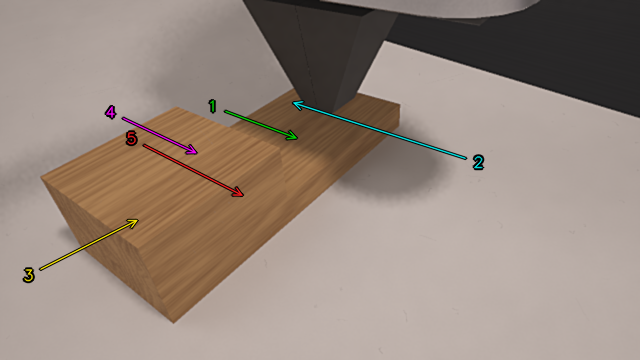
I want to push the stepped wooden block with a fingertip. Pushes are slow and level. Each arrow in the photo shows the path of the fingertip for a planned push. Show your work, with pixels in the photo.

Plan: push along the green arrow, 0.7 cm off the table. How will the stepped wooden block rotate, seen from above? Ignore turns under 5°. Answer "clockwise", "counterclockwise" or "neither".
Center of mass: (226, 174)
Path: (225, 111) to (295, 137)
Looking along the push, its line passes 4.4 cm left of the center of mass.
Pushing on the left turns it clockwise.
Answer: clockwise
